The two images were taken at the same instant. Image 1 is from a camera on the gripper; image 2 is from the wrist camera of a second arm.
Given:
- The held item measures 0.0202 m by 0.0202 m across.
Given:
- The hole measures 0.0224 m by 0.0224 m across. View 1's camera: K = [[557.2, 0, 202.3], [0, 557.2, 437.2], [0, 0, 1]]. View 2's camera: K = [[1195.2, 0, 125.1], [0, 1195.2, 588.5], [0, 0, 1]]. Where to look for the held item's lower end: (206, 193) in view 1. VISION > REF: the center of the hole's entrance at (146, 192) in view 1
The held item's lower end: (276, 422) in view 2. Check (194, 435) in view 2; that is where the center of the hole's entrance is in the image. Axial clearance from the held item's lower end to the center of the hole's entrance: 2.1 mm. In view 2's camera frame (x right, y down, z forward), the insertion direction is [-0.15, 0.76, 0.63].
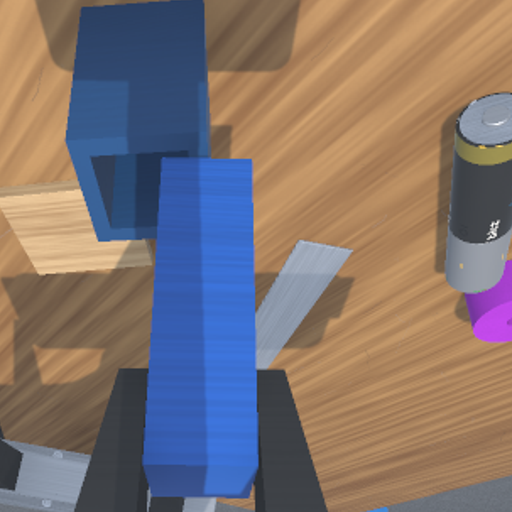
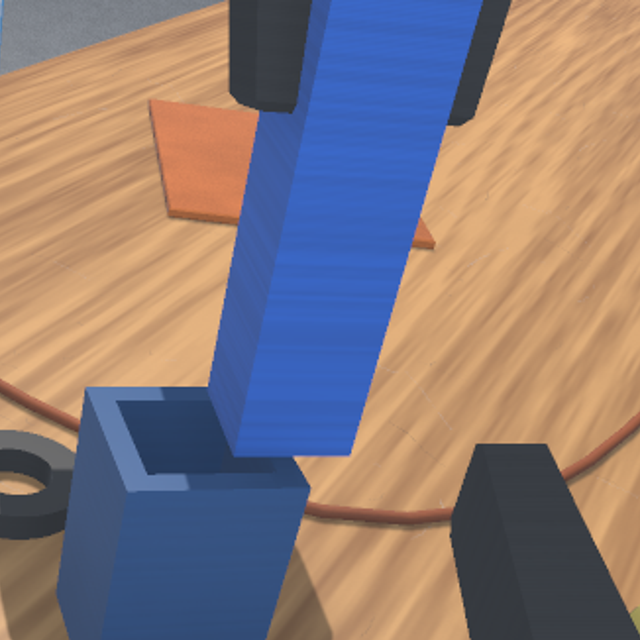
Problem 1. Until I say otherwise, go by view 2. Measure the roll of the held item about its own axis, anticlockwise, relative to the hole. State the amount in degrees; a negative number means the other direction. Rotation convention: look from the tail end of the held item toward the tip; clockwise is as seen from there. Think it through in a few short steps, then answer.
Across its tip, its midline runs from (219, 422) to (332, 422)
Matched to the hole, that would run from (220, 424) to (330, 420)
So it's rolled about 4° clockwise
Answer: -4
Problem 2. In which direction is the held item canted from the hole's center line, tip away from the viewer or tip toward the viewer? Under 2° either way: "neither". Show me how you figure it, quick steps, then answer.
If it were straight, the held item would be seen about 60° from end-on
It's seen about 59° from end-on
Its tail end leans 60 - 59 = 1° toward the viewer, so its tip points away from the viewer
Answer: neither
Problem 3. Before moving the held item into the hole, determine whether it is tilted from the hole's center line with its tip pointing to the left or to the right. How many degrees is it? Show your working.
Tip at (276, 422)
50 mm back along its center line: (345, 131)
If it were straight, that would be at (354, 129)
The difference has a component of 8.0 px to the left
At about 6.94 px/mm, that's 8.0 / 6.94 = 1.2 mm
Its tail end leans asin(1.2 / 50) = 1° that way, so its tip points to the right
Answer: 1° right
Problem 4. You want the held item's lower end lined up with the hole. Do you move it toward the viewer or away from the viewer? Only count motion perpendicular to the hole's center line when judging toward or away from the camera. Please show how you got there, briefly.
View 2: tip at (276, 422), hole at (194, 435)
View 1: tip at (206, 193), hole at (146, 192)
Let g be the gap along the axis, d the offset away from view 2's camera, and s the offset to the right in view 2
s ≈ 13.1 mm
In view 2 it looks 5.0 mm out along the axis: 0.85 g + 0.52 d - 0.02 s = 5.0
In view 1 it looks -1.0 mm out along the axis: 0.69 g - 0.71 d + 0.18 s = -1.0
Solving: g = 2.1 mm, d = 6.7 mm
Answer: toward
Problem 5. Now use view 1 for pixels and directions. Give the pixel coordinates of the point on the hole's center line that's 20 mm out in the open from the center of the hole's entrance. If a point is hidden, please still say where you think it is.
(144, 257)
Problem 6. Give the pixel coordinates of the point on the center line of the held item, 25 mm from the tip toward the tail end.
(204, 278)
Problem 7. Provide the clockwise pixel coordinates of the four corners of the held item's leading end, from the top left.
(161, 157), (252, 159), (245, 225), (166, 223)
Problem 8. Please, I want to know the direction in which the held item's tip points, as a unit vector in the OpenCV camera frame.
[0.02, -0.93, 0.38]
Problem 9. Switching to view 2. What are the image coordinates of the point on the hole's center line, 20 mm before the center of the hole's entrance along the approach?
(217, 328)
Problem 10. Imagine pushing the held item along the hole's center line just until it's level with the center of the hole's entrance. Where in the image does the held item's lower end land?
(273, 432)
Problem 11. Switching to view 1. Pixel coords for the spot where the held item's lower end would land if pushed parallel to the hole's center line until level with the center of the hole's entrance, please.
(206, 187)
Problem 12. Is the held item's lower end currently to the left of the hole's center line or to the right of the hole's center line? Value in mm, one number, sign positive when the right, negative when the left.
14.5
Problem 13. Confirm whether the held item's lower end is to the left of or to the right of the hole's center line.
right
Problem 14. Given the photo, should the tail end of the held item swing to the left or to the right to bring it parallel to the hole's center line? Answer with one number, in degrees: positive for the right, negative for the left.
2
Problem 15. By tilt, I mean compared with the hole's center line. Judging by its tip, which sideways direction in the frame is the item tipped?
Right
